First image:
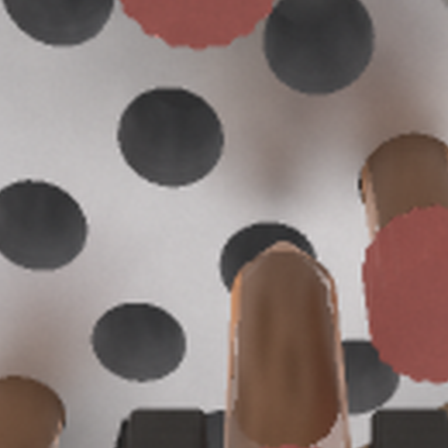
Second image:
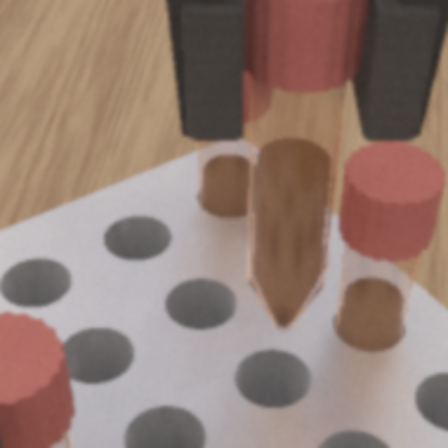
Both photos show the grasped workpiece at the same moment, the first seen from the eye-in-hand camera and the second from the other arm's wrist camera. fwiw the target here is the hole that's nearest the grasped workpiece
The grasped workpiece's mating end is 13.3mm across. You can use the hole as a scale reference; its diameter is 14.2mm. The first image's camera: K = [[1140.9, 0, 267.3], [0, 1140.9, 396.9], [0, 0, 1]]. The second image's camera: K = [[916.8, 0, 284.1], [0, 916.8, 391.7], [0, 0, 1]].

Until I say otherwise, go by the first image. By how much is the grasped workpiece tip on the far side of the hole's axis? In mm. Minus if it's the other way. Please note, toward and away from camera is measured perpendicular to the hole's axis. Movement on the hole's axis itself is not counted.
-6

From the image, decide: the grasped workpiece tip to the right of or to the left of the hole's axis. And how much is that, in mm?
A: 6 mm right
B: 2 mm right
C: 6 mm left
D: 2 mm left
B

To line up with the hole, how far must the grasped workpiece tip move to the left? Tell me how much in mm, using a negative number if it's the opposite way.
2
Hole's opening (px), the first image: (268, 266)
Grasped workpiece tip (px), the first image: (283, 252)
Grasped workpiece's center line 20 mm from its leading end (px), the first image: (284, 331)
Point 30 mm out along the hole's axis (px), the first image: (268, 386)
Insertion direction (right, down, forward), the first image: [0.00, -0.58, 0.81]
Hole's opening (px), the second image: (273, 378)
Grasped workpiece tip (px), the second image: (283, 324)
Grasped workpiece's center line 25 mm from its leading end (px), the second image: (290, 216)
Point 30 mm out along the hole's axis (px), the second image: (279, 255)
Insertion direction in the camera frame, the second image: [-0.05, 0.63, 0.77]
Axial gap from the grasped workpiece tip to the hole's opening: 7 mm
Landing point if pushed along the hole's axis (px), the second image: (281, 352)
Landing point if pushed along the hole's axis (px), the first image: (282, 226)

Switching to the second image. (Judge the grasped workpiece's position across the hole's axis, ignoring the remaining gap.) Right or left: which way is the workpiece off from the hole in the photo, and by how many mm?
Right, 1 mm

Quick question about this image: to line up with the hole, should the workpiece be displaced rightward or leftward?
It should be displaced leftward.
